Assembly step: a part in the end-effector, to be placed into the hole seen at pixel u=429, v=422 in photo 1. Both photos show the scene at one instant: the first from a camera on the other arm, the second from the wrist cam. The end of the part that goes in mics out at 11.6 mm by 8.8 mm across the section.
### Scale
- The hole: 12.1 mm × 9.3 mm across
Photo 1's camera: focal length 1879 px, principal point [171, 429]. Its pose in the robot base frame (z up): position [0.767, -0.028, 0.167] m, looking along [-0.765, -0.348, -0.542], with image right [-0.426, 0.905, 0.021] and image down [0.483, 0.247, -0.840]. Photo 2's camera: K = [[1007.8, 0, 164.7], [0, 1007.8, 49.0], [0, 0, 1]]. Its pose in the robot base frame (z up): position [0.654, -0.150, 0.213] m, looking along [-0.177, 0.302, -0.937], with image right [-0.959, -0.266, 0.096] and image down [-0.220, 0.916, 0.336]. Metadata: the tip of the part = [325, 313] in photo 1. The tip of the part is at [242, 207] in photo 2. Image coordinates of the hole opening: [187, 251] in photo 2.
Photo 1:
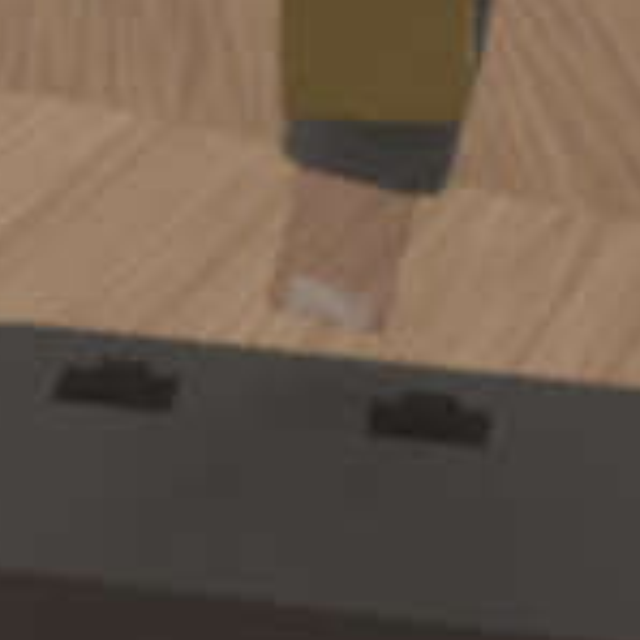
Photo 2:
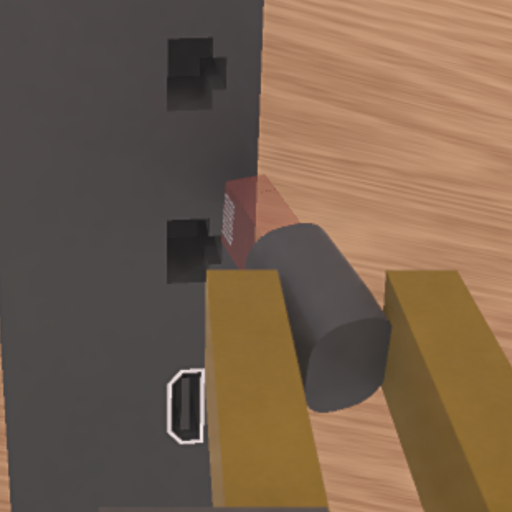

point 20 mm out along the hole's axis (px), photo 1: [449, 242]
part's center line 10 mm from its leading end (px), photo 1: [349, 219]
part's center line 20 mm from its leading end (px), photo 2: [298, 291]
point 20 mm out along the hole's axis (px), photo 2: [203, 322]
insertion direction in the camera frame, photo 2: [-0.10, -0.34, 0.94]
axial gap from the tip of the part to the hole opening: 6.7 mm
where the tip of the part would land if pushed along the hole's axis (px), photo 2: [235, 187]
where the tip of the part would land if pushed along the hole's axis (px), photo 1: [321, 370]
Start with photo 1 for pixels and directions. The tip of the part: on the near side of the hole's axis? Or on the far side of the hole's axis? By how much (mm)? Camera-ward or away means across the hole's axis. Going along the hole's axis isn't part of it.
8.1 mm to the far side
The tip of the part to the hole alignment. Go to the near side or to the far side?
near side
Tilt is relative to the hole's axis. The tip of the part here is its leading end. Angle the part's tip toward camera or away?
away
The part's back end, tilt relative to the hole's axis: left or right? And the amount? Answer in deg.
10° right
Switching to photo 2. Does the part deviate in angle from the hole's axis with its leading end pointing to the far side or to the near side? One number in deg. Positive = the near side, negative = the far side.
13
